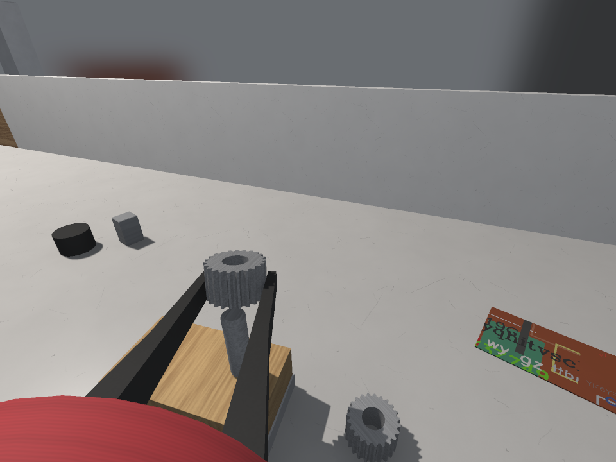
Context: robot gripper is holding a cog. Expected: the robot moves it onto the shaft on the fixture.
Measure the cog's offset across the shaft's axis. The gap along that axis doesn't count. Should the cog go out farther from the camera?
No
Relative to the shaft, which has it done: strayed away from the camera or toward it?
away
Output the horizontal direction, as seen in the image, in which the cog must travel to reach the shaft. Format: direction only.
left
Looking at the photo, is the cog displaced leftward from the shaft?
No
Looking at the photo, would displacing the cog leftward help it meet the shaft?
Yes
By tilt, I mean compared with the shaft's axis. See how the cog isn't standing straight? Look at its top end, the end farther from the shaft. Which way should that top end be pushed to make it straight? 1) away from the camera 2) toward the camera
2
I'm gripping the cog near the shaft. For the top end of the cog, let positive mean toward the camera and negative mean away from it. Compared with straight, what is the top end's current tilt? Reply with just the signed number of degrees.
-12
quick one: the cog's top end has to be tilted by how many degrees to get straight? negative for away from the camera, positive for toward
+12°
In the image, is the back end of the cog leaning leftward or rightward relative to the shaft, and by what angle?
Rightward, 5°
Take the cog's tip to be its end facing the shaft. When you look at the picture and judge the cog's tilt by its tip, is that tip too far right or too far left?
The tip is too far left.
